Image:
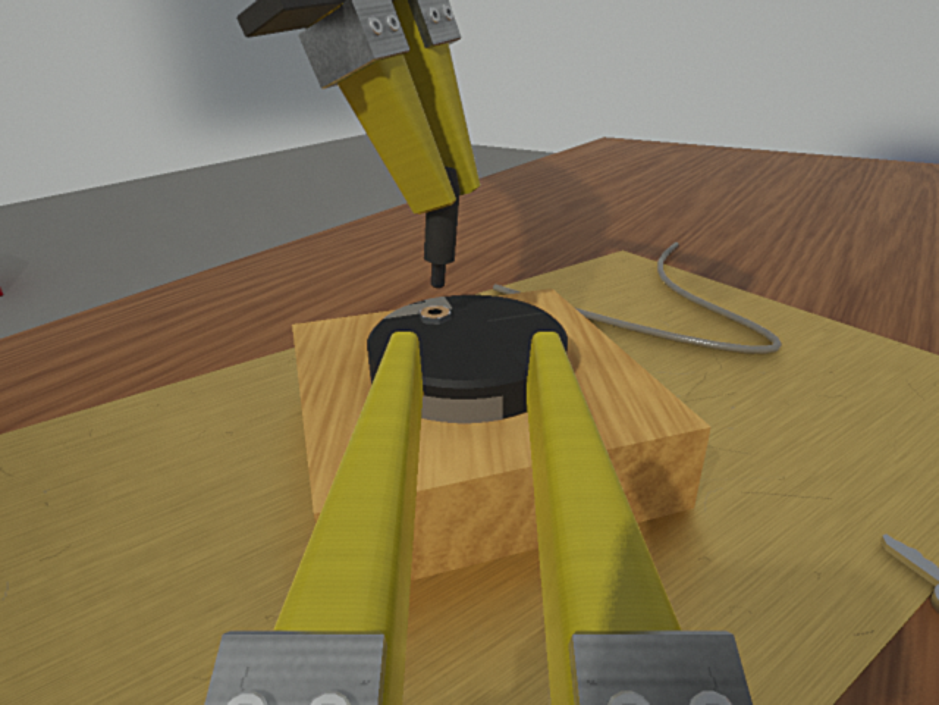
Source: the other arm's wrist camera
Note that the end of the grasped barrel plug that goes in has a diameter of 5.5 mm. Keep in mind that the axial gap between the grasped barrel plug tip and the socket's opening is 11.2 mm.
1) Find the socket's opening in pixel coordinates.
(434,311)
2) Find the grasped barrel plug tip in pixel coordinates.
(437,286)
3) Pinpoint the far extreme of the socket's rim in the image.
(434,308)
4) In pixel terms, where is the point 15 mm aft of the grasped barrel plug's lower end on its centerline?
(439,248)
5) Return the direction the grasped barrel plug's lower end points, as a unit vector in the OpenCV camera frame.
[-0.08, 0.89, 0.46]
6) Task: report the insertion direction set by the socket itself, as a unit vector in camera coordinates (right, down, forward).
[0.02, 0.88, 0.48]
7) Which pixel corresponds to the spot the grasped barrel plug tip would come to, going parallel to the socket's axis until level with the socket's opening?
(438,313)
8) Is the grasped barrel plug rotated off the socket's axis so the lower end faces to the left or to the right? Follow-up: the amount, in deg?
left, 6°
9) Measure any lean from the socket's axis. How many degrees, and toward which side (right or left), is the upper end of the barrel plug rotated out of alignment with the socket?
6° to the right
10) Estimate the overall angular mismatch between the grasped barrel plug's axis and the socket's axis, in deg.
6°
